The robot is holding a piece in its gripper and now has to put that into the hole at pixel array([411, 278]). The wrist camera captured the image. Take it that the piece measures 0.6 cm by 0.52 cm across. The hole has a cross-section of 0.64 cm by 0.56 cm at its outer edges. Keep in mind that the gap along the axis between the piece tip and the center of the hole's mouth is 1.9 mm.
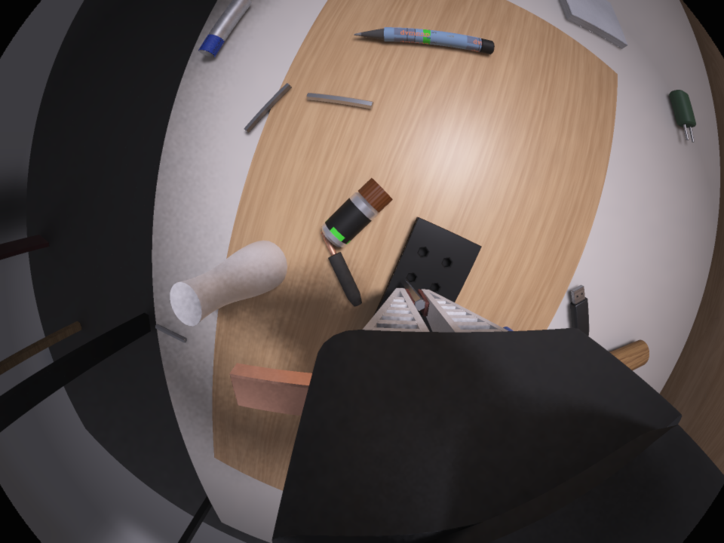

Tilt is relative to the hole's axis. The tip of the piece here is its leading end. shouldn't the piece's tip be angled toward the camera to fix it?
yes

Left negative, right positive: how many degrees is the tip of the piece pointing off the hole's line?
-8°

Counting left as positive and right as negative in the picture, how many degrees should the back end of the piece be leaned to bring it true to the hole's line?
8°

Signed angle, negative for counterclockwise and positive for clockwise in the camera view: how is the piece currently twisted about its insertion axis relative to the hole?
-18°

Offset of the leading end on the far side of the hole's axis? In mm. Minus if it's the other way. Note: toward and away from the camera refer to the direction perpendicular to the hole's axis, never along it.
3

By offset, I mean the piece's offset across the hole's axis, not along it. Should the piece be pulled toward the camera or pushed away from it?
pulled

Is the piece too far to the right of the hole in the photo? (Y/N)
N

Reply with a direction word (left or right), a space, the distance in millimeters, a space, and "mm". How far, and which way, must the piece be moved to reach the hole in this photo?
right 6 mm
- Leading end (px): [404, 284]
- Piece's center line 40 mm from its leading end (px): [416, 300]
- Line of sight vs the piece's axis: 15 degrees
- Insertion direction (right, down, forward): [0.12, -0.23, 0.96]
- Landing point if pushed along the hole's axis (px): [403, 283]
